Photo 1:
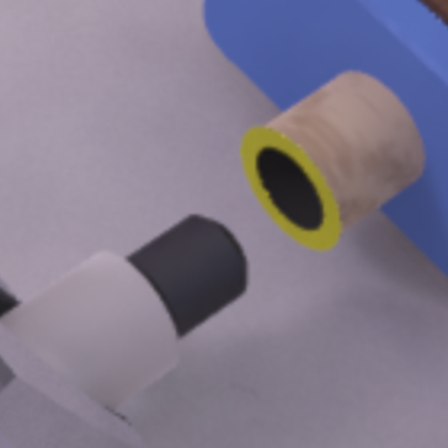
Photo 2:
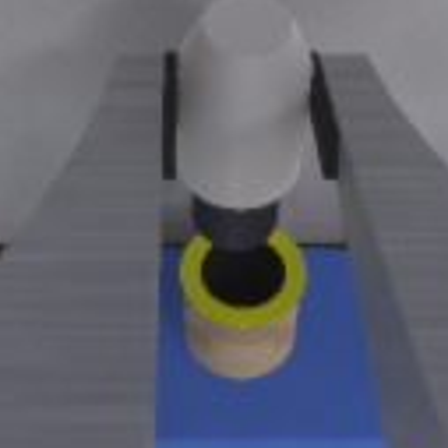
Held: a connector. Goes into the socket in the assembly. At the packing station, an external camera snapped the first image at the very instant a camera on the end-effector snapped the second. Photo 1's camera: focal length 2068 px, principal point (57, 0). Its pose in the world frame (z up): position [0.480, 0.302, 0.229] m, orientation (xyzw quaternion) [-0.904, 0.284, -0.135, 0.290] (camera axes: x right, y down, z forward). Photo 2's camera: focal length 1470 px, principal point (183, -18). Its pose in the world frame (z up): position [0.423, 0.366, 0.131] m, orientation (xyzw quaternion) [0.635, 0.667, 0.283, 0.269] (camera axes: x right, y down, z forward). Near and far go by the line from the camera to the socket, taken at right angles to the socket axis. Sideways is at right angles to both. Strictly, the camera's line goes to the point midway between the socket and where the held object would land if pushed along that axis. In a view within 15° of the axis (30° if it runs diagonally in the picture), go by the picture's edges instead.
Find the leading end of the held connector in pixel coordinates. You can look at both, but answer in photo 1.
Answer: (225, 248)
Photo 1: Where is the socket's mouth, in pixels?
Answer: (289, 188)
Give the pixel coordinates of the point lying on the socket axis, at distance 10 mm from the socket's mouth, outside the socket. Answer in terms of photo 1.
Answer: (228, 231)
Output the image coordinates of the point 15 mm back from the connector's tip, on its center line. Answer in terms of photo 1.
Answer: (128, 314)
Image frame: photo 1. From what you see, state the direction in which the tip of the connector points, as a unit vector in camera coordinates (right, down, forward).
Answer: [0.78, -0.46, 0.43]
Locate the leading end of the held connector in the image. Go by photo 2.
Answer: (234, 221)
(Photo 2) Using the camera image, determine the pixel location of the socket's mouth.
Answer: (243, 271)
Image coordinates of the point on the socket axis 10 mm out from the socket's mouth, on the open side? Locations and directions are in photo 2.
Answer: (245, 229)
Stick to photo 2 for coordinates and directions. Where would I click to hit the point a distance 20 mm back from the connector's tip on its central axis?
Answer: (240, 127)
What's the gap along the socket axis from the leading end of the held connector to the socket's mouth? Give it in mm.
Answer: 12 mm
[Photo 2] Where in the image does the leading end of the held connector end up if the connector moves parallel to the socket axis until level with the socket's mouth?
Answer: (232, 271)
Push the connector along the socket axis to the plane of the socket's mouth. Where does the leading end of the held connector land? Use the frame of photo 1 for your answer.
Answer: (298, 197)
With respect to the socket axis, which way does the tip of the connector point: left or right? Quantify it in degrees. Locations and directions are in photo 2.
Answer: 1 degree left
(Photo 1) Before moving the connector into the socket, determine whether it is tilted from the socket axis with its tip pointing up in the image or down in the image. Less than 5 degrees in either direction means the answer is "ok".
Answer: ok
